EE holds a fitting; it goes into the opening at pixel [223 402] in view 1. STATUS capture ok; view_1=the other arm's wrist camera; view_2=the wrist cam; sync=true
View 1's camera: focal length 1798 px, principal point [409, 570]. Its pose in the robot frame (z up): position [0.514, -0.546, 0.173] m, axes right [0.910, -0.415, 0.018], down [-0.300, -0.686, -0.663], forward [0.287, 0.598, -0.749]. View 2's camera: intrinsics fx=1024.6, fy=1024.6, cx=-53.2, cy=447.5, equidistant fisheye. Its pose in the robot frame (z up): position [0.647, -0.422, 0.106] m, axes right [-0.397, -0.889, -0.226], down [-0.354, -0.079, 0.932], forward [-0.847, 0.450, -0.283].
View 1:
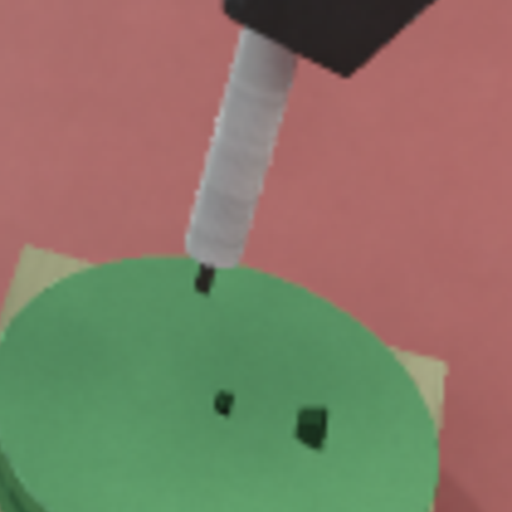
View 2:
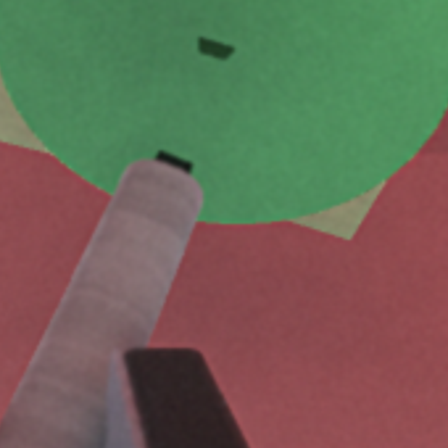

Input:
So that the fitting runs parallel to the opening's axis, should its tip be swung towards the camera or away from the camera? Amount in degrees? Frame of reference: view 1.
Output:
12 degrees away

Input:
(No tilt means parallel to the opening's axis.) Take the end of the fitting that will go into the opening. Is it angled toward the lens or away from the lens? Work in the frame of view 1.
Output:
Toward the lens

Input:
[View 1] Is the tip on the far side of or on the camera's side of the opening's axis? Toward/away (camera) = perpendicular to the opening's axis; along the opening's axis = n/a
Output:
Far side

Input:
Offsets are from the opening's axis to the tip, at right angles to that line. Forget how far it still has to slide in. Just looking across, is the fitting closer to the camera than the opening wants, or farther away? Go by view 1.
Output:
farther away
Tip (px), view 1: [202, 286]
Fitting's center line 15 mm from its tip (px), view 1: [236, 167]
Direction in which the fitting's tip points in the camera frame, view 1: [-0.31, 0.76, 0.57]
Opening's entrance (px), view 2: [214, 49]
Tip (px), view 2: [174, 161]
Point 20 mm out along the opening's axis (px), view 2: [212, 160]
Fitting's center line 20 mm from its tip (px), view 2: [121, 284]
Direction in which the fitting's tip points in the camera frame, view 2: [0.40, -0.75, 0.53]
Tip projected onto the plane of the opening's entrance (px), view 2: [179, 83]
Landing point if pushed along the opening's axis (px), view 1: [177, 375]

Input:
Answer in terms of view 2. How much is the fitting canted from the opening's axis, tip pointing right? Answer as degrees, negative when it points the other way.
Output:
12

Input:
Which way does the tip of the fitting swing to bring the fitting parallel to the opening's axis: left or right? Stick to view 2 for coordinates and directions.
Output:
Left
